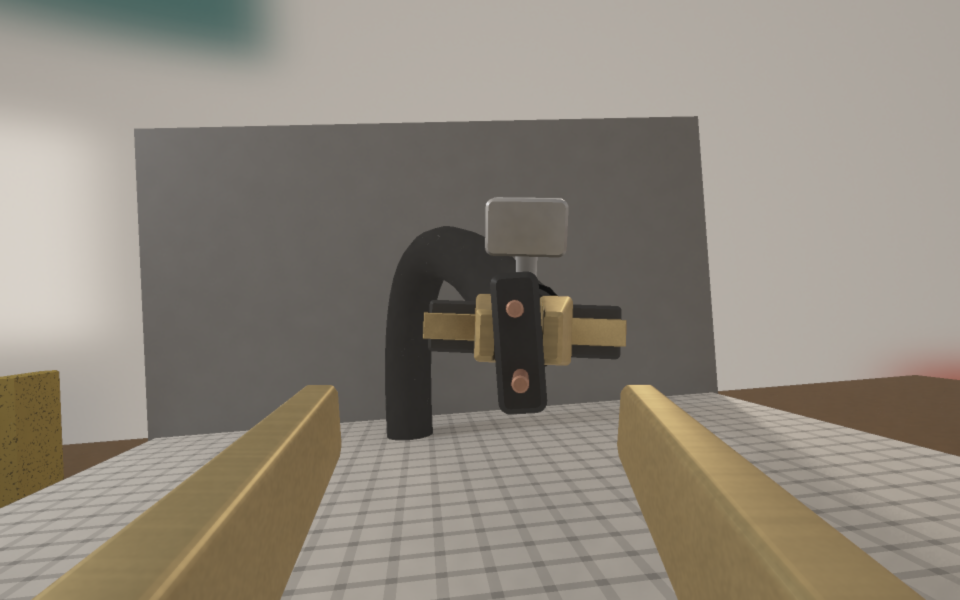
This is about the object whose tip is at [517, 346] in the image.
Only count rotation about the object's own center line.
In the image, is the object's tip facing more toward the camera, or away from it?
Toward

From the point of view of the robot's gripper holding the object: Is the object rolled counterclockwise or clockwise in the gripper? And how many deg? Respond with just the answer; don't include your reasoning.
Clockwise, 6°
